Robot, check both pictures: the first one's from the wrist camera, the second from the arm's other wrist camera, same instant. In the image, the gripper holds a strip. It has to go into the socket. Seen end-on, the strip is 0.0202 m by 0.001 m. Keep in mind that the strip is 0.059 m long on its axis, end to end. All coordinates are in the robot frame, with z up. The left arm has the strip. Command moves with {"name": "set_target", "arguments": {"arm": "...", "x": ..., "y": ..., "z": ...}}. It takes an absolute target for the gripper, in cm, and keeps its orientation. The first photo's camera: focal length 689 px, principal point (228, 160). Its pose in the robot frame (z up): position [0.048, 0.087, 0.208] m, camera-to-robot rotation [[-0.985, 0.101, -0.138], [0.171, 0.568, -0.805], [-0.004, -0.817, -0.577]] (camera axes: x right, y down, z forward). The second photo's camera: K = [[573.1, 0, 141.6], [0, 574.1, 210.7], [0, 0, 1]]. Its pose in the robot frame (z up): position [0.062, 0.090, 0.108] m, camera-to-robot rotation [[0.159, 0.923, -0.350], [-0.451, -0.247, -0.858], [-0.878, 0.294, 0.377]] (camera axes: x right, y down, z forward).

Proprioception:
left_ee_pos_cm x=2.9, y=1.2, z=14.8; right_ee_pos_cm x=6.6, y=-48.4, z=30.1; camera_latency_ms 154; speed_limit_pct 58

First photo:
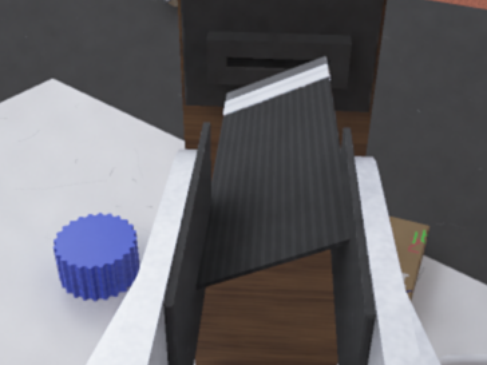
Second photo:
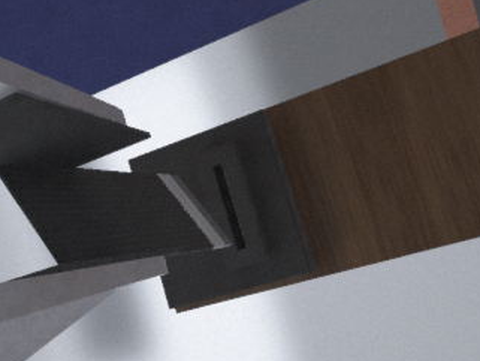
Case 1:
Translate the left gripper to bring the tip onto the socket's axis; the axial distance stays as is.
{"name": "set_target", "arguments": {"arm": "left", "x": 2.9, "y": 1.2, "z": 14.5}}
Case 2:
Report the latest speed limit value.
58%
